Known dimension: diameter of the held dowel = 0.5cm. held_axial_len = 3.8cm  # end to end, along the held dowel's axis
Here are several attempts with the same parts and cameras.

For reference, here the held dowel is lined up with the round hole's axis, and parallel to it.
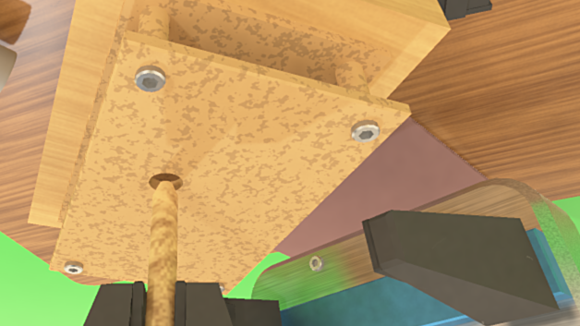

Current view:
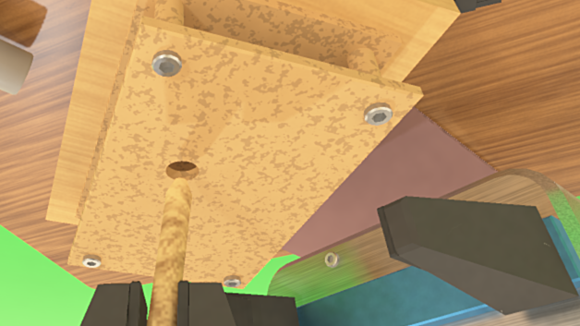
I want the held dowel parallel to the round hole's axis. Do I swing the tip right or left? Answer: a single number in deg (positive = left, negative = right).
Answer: 6
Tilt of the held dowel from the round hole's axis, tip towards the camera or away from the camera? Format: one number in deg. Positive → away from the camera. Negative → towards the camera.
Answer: -5
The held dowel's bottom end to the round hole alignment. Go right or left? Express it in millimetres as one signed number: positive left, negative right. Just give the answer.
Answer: -0.2
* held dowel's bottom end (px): (180, 181)
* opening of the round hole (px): (182, 171)
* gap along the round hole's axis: 3.5 mm
